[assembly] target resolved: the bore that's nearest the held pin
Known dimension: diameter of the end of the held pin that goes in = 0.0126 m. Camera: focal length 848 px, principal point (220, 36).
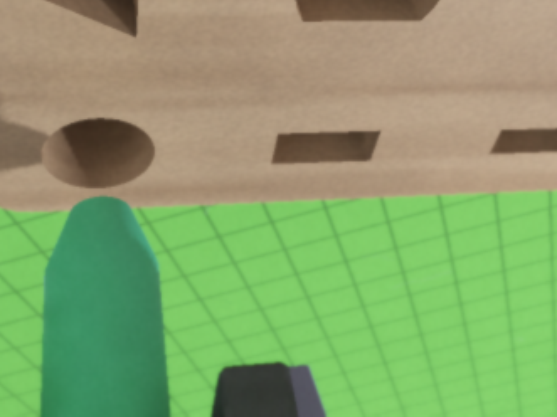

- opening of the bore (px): (98, 154)
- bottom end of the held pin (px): (100, 214)
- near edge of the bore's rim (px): (97, 118)
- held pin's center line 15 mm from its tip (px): (103, 335)
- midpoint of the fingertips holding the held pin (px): (106, 413)
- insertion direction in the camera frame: [-0.12, -0.69, 0.71]
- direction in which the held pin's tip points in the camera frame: [-0.12, -0.69, 0.71]
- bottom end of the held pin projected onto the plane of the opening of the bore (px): (99, 151)

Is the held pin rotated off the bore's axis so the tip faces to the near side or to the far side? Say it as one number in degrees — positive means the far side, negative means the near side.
0.0

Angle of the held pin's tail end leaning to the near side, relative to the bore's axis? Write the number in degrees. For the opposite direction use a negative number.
0.0

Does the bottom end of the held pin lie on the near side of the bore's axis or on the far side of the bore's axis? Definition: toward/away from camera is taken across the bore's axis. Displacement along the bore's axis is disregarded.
near side

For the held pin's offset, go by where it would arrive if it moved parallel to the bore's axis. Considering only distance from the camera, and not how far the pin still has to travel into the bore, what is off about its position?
It is too close to the camera

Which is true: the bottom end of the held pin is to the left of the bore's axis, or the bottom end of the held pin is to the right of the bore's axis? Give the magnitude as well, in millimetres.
0.1 mm right
